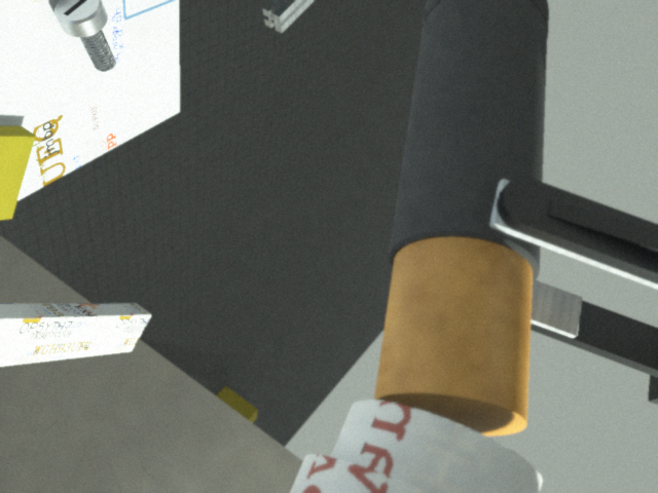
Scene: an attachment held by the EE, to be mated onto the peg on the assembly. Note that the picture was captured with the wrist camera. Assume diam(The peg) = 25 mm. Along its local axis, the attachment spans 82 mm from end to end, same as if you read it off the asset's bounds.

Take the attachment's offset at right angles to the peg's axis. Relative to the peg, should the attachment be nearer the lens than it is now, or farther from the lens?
Nearer
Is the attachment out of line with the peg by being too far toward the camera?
No
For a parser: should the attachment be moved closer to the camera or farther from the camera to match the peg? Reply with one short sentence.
It should be moved closer to the camera.
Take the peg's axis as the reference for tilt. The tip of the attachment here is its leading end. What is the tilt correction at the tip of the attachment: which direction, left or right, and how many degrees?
Left, 13°
